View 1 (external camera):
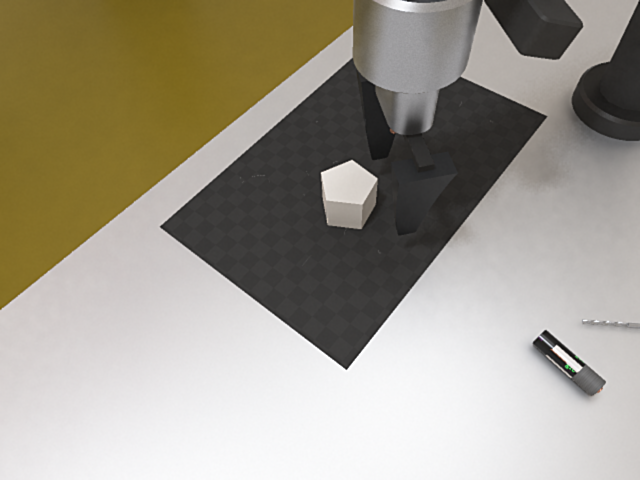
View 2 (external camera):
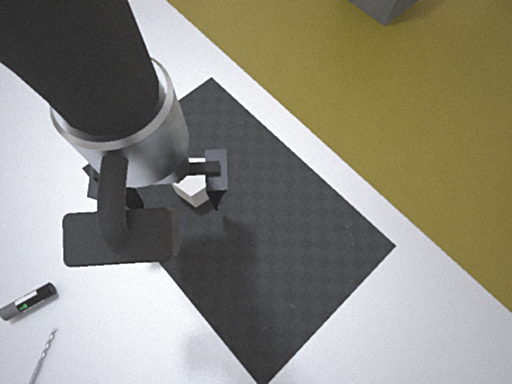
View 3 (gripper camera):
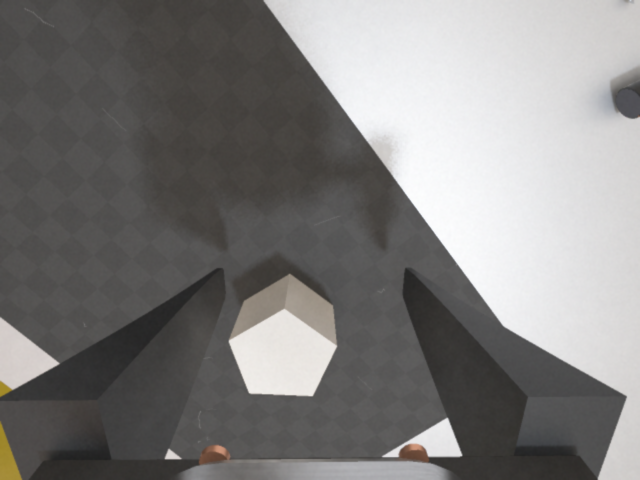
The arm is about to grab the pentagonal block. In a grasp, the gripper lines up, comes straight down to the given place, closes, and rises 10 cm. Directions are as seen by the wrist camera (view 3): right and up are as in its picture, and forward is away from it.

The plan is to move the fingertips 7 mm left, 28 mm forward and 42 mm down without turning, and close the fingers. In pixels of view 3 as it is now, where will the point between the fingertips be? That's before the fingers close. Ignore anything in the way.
[300, 356]

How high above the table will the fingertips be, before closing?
15 mm

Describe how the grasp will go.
It's held firmly, and lifts cleanly.

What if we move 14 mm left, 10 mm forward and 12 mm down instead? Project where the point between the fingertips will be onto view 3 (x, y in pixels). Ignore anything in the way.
[285, 304]

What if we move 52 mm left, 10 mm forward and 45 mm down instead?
[201, 376]
